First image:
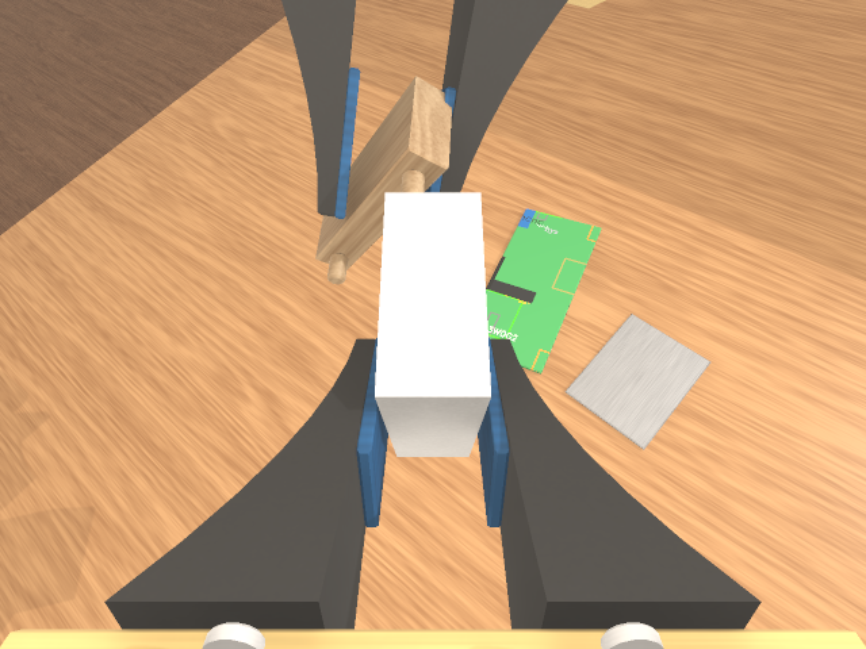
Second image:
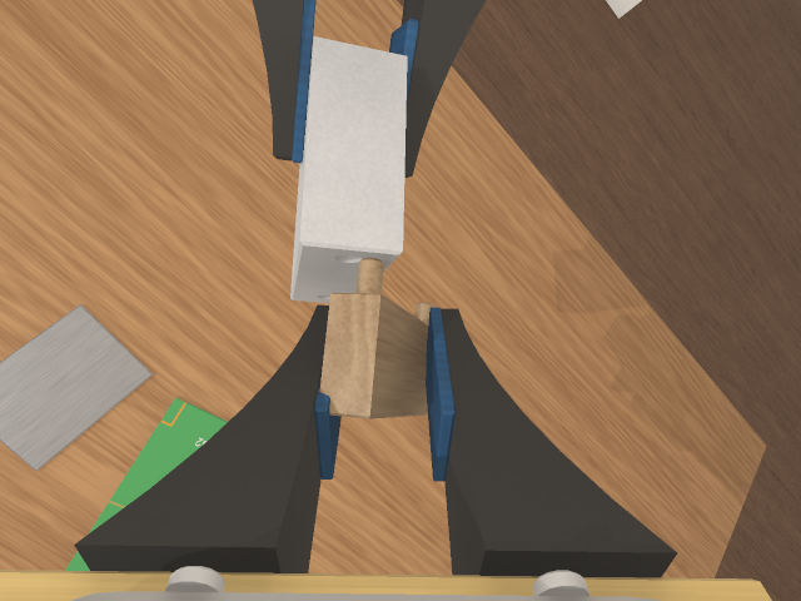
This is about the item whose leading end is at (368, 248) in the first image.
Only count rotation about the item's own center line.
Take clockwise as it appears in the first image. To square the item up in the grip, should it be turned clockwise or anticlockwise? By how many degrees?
20° anticlockwise
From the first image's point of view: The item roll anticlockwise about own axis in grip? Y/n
no
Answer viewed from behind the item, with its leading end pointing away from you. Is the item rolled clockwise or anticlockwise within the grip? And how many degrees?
20° anticlockwise
